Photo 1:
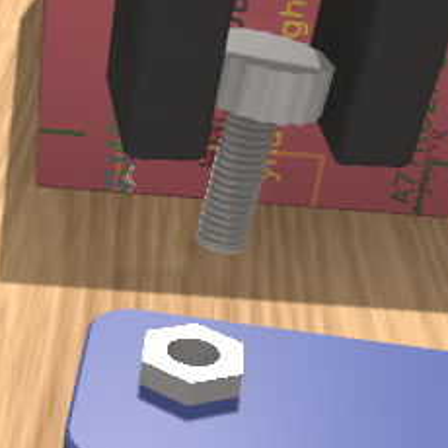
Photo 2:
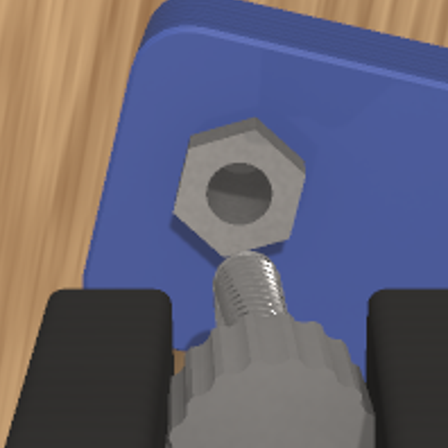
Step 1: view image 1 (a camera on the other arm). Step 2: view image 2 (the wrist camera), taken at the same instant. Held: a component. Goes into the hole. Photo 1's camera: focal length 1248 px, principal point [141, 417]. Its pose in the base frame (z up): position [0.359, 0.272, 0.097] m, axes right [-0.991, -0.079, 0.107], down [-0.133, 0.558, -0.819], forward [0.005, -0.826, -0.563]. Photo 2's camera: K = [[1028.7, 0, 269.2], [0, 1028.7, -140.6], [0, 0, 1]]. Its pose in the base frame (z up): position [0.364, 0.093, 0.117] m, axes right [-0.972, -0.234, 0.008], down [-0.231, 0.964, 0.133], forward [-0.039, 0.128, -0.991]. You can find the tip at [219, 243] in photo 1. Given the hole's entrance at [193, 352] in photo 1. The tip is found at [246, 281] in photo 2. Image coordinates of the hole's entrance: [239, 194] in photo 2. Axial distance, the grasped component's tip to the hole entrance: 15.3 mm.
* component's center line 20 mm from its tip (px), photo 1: [262, 75]
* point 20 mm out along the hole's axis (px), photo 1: [216, 202]
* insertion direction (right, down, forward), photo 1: [-0.11, 0.82, 0.56]
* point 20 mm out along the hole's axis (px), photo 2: [234, 304]
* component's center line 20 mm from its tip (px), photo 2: [269, 433]
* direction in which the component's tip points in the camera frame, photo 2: [-0.10, -0.11, 0.99]
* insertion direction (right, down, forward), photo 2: [-0.01, -0.13, 0.99]
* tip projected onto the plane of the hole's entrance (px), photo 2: [248, 200]
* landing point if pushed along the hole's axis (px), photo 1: [202, 355]

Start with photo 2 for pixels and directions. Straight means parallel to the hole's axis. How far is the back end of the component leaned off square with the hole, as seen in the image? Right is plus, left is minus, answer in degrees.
5°

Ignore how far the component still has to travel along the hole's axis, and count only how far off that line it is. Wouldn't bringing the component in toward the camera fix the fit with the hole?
Yes

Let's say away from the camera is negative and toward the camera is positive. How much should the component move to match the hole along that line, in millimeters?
+0.7 mm

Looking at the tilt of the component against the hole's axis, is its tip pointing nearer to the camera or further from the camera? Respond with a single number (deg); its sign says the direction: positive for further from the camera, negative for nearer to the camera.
1

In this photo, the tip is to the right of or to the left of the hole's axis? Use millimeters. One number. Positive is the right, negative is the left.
1.0

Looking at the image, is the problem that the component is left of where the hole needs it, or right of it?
It's right of it.

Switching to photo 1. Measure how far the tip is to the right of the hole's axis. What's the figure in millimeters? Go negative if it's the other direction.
1.1

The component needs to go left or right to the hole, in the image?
Left

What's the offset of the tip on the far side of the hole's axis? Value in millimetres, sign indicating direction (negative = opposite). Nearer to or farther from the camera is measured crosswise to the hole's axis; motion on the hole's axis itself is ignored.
-0.4
